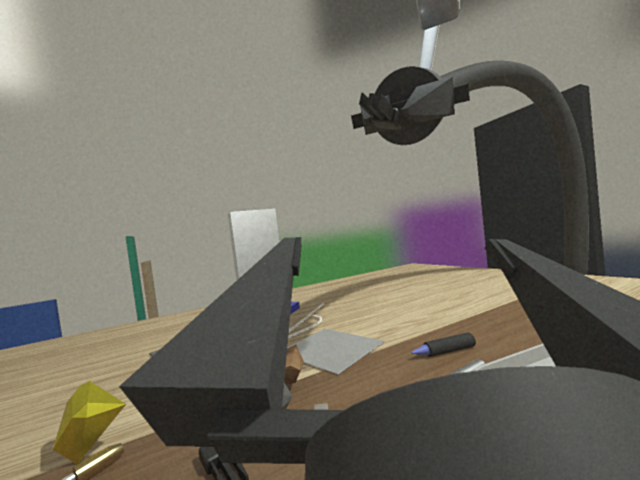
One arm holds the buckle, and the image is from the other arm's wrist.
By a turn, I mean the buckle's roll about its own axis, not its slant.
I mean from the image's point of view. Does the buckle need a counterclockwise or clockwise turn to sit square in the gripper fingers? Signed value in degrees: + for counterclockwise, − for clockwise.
18
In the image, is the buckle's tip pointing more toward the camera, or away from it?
Toward
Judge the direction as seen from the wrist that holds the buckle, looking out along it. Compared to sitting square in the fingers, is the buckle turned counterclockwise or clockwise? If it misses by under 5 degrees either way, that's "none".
Counterclockwise
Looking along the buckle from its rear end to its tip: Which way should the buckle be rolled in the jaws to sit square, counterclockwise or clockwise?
Clockwise
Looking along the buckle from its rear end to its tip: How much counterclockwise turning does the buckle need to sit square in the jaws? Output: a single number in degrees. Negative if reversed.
-18
